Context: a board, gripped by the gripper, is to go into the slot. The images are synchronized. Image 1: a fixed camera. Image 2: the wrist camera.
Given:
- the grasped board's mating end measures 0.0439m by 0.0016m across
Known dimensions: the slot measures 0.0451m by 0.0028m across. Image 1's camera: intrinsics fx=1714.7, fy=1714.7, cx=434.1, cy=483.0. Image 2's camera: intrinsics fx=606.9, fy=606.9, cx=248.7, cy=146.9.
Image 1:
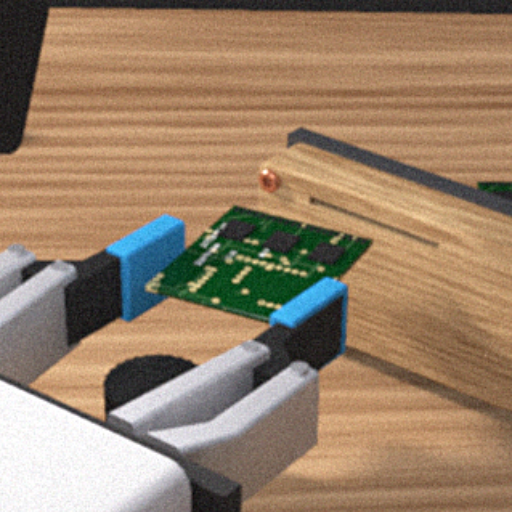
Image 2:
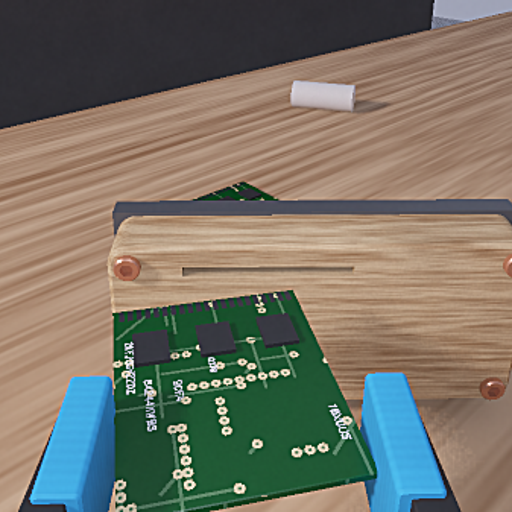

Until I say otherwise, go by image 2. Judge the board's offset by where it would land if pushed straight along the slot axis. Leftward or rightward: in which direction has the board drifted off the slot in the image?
Leftward
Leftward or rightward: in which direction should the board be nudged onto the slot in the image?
Rightward
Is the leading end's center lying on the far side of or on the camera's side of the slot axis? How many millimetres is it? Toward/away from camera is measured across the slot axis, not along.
far side, 1 mm
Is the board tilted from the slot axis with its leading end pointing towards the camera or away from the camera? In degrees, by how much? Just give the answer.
0 degrees
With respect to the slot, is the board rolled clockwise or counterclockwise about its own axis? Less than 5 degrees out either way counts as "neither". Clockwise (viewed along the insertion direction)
neither
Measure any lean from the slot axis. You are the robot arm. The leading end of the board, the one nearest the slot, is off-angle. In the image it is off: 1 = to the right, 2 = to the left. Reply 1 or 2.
2
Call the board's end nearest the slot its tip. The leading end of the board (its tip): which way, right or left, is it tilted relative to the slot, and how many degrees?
Left, 11°
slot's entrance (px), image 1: (372, 223)
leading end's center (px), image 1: (303, 224)
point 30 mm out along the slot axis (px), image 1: (312, 263)
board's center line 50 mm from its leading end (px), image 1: (224, 302)
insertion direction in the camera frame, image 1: [0.53, -0.48, 0.70]
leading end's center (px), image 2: (205, 303)
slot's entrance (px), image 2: (268, 271)
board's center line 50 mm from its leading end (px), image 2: (249, 482)
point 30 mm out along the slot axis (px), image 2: (275, 350)
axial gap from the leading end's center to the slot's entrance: 12 mm
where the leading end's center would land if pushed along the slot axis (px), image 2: (207, 273)
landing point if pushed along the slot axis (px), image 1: (327, 208)
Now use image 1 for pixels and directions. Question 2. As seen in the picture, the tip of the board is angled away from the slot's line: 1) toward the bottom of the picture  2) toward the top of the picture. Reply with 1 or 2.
2
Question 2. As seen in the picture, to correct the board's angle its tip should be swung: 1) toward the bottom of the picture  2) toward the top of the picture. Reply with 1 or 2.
1
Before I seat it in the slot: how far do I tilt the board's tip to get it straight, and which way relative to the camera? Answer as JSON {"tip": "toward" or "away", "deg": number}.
{"tip": "toward", "deg": 8}
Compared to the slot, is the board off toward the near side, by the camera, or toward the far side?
Toward the far side, 12 mm.
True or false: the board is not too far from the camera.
False
